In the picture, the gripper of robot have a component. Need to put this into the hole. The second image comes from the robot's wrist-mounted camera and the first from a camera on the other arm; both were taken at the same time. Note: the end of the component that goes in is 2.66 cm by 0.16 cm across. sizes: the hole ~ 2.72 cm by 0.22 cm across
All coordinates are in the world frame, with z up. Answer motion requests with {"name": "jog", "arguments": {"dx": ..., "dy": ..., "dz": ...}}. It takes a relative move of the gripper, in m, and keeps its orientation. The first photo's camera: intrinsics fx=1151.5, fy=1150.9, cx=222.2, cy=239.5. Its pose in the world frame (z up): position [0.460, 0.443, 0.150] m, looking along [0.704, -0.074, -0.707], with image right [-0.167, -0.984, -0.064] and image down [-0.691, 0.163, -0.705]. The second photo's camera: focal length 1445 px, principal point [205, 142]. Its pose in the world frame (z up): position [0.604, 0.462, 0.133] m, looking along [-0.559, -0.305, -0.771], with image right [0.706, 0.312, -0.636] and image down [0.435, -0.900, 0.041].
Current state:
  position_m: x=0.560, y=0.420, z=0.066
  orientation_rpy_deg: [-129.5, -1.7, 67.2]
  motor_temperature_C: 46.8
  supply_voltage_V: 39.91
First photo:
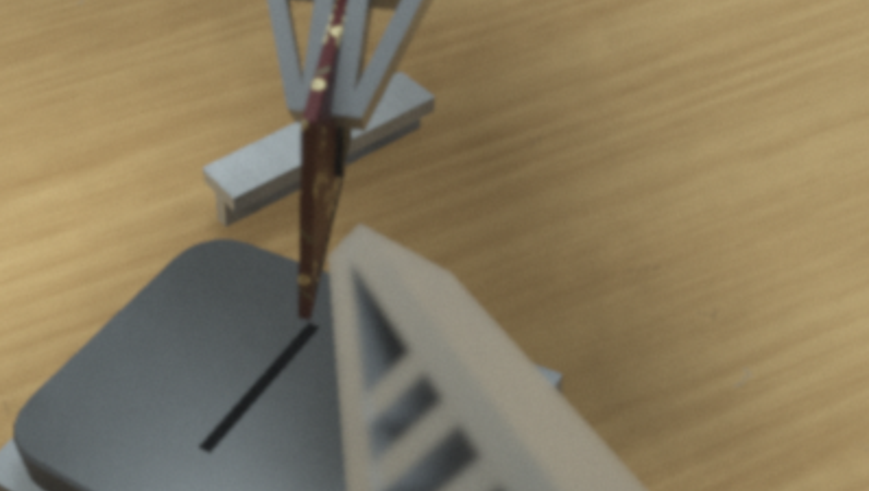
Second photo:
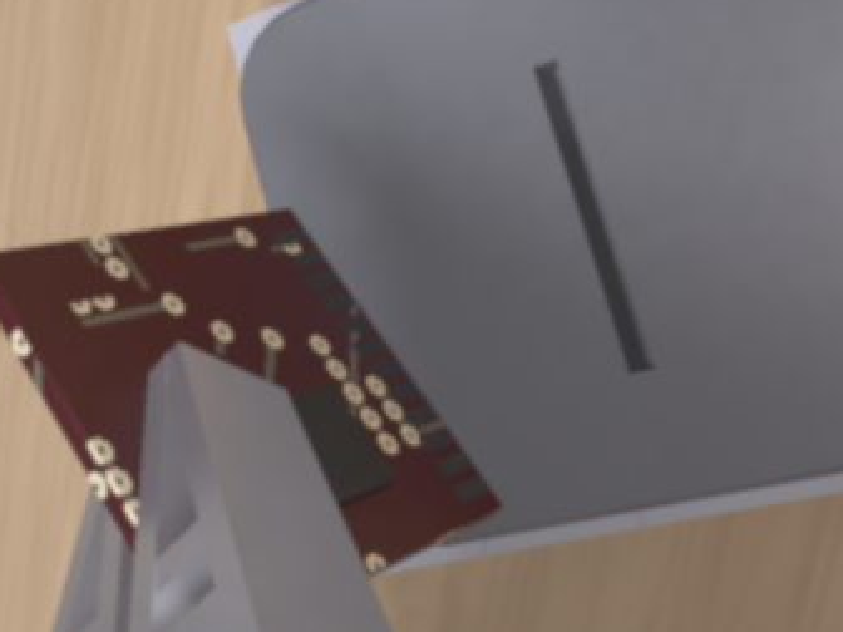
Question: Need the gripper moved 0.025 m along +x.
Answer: {"name": "jog", "arguments": {"dx": 0.025, "dy": 0.000, "dz": 0.000}}
